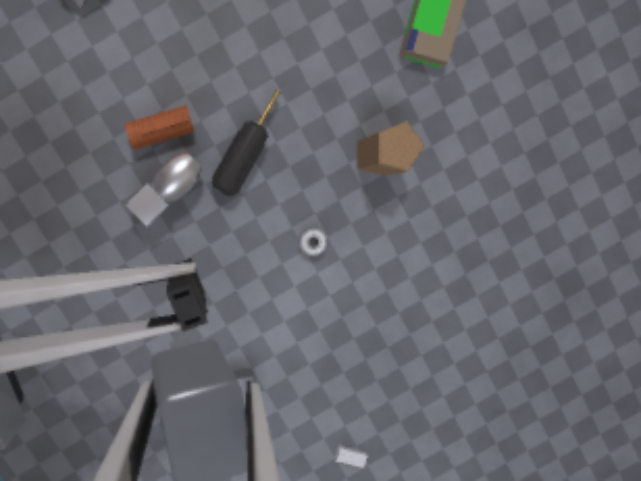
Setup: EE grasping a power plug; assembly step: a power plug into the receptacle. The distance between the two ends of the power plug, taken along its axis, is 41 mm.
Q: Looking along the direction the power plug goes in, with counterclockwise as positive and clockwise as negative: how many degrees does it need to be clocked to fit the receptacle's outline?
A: 11°
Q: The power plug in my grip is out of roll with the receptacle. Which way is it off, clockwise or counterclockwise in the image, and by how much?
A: Clockwise, by 11°.
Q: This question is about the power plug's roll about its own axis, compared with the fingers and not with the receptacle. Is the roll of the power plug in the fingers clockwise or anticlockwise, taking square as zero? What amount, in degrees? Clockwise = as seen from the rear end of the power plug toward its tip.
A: anticlockwise, 9 degrees
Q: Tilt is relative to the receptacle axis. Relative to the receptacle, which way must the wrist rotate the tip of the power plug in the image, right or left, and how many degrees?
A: Right, 9 degrees
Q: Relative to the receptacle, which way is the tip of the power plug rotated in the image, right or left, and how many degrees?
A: Left, 9 degrees
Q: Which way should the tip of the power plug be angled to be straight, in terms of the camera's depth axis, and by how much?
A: Toward the camera, 3°
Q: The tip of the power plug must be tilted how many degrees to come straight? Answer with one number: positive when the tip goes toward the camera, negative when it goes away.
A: +3°
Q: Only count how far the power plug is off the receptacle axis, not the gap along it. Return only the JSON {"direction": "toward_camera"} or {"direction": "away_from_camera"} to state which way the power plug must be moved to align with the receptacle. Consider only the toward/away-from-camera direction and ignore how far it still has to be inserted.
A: {"direction": "away_from_camera"}
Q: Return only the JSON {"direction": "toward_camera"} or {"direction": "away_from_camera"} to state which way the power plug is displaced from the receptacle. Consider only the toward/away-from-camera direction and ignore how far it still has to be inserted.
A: {"direction": "toward_camera"}
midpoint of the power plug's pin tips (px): [183, 359]
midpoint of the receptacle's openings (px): [187, 308]
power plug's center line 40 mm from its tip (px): [207, 434]
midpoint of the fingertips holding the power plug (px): [201, 392]
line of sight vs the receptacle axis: 23 degrees
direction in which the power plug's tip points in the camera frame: [-0.24, -0.24, 0.94]
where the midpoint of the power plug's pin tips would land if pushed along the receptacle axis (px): [184, 303]
